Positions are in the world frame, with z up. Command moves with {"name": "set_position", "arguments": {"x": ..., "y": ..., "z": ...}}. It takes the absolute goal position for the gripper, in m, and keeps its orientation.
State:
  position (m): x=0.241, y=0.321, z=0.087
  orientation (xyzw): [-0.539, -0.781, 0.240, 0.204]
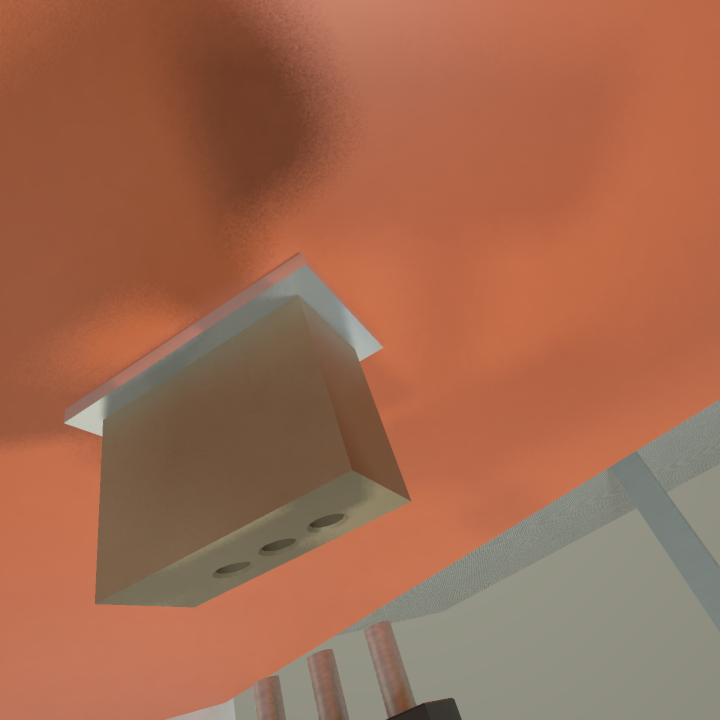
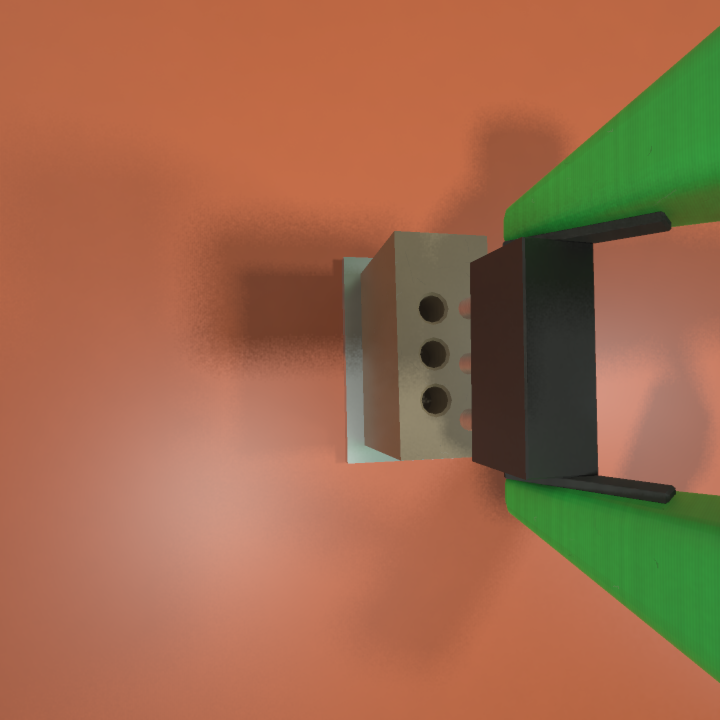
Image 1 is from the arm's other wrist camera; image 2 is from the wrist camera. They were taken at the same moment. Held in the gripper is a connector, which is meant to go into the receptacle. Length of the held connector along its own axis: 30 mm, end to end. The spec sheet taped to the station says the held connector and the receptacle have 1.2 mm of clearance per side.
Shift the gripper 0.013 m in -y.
{"name": "set_position", "arguments": {"x": 0.241, "y": 0.308, "z": 0.087}}
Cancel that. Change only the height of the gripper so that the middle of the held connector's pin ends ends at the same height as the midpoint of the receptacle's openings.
{"name": "set_position", "arguments": {"x": 0.241, "y": 0.321, "z": 0.066}}
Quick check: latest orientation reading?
[-0.539, -0.781, 0.240, 0.204]
